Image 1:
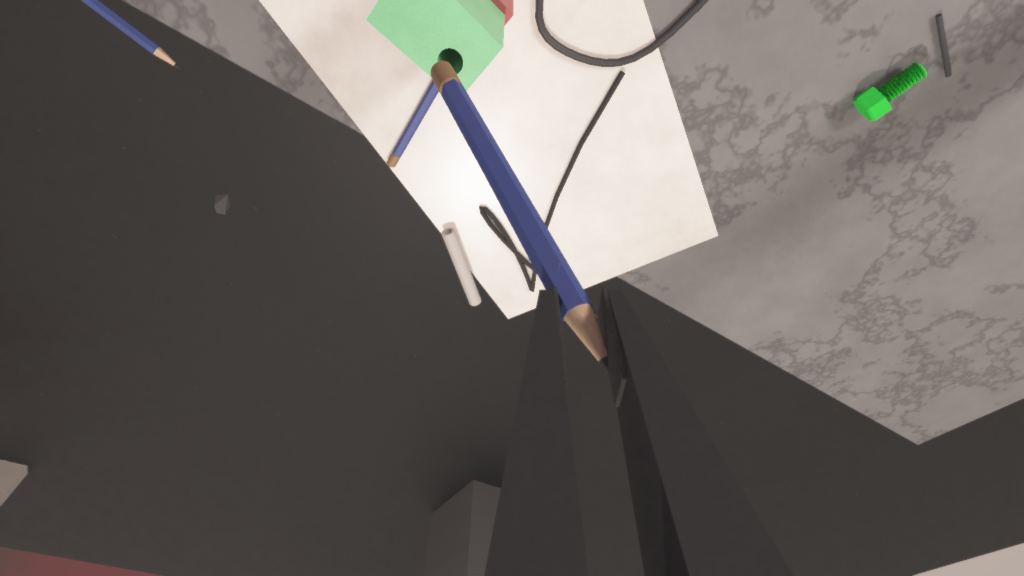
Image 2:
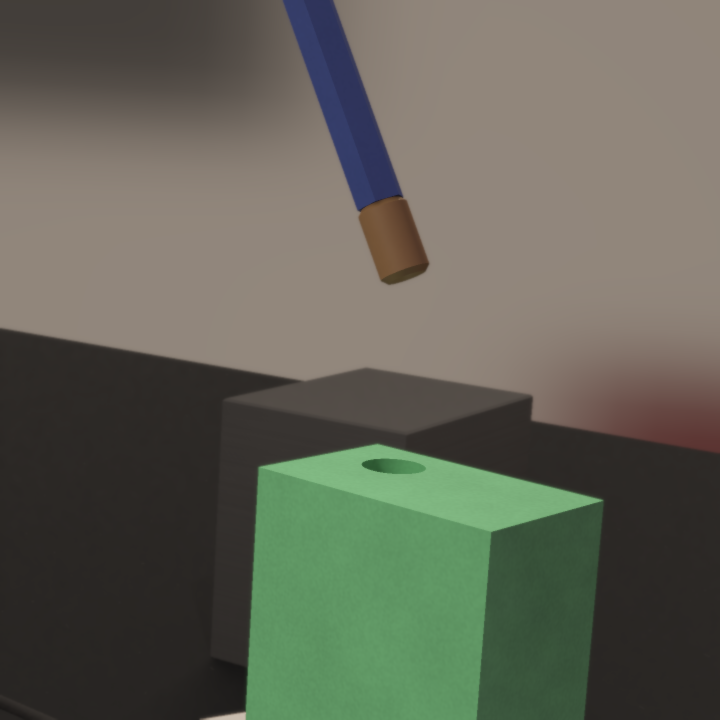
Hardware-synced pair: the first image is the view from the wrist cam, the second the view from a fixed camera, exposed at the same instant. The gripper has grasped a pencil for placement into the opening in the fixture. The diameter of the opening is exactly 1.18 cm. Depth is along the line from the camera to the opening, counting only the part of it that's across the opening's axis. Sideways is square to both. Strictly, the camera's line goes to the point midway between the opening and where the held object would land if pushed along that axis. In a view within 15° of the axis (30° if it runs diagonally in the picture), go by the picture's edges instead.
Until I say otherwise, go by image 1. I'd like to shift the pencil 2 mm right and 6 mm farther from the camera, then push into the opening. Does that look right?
Not yet. Tilt the pencil's tail end 27° left and 4° closer to the camera, pivoting on its leading end. Then make that move, and push it straight in.
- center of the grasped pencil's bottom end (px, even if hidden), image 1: (440, 70)
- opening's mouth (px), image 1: (450, 62)
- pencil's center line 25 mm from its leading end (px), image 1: (461, 106)
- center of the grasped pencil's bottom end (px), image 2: (407, 277)
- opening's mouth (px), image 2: (393, 466)
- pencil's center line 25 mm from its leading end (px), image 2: (359, 144)
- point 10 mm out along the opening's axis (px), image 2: (397, 412)
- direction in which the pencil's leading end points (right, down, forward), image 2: [0.33, 0.94, -0.08]
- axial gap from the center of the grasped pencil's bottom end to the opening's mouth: 35 mm
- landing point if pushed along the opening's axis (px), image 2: (393, 474)
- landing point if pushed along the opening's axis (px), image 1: (449, 47)
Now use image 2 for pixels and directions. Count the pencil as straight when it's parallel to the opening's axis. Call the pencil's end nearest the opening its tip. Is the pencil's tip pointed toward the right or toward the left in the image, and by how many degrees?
Toward the right, 23°
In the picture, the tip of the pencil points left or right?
right
